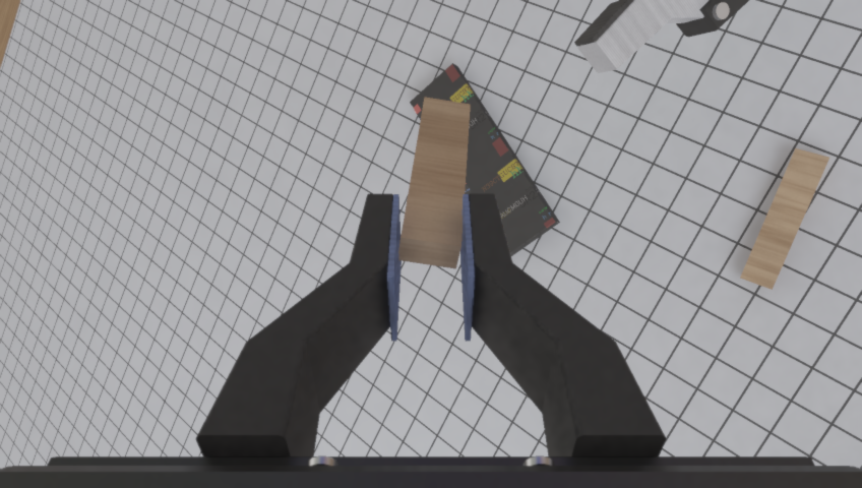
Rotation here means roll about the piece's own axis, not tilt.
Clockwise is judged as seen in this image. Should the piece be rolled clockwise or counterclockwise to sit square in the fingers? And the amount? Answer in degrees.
counterclockwise, 8°
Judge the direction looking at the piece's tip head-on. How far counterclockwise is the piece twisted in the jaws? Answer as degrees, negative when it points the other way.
8
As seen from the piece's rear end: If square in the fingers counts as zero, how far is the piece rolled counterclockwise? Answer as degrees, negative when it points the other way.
-8
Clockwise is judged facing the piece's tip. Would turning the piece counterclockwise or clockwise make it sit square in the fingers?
clockwise
